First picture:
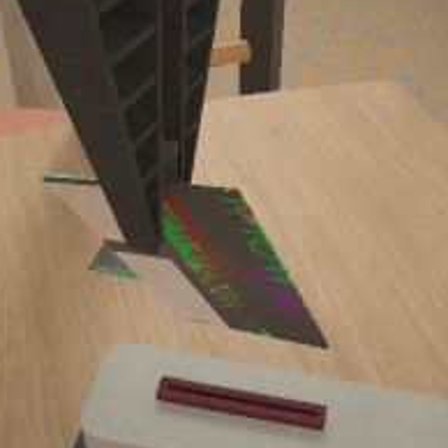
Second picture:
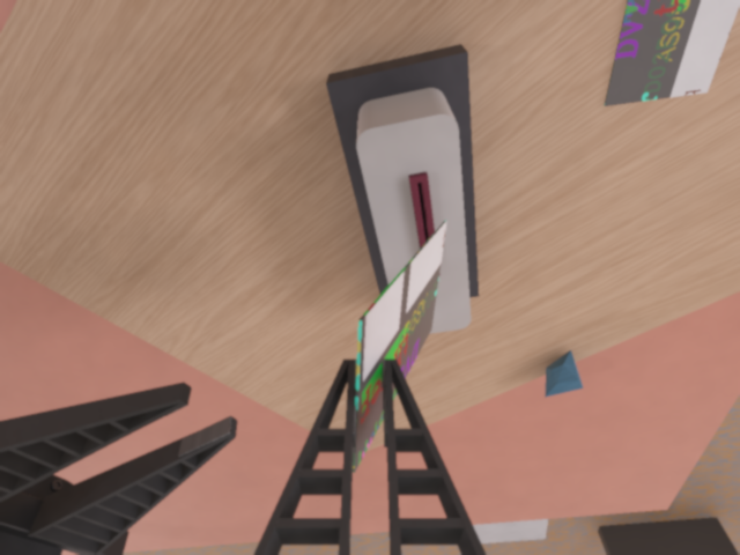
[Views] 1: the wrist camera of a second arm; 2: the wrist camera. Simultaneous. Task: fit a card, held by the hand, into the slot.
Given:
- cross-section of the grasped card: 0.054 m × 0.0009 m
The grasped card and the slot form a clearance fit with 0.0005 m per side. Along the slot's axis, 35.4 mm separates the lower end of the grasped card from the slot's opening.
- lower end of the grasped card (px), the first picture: (251, 332)
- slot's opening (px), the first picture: (241, 399)
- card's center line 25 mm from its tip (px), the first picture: (224, 298)
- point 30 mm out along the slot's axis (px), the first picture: (245, 345)
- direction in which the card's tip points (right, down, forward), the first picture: [0.41, 0.38, 0.83]
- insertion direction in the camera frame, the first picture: [0.03, 0.65, 0.76]
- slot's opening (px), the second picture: (426, 231)
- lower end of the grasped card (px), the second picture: (438, 278)
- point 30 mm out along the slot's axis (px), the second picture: (433, 268)
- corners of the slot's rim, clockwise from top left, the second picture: (417, 184), (421, 183), (433, 272), (429, 272)
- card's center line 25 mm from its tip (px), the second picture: (421, 303)
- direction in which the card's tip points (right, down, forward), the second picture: [0.40, -0.40, 0.83]
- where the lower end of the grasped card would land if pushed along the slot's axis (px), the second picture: (429, 233)
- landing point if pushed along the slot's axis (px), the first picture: (246, 397)

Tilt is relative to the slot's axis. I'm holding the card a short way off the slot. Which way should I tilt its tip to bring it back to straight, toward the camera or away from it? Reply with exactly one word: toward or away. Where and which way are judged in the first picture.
toward

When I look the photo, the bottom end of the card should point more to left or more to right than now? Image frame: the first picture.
left

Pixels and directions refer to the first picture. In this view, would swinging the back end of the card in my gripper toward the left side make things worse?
Yes

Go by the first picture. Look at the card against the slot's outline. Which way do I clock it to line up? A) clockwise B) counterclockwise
B

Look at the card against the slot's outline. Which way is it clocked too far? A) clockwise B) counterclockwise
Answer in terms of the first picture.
A

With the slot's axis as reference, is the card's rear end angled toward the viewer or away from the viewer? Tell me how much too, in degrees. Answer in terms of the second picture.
20 degrees toward

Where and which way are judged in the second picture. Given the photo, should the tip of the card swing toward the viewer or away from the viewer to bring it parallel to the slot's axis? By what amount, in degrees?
20 degrees toward
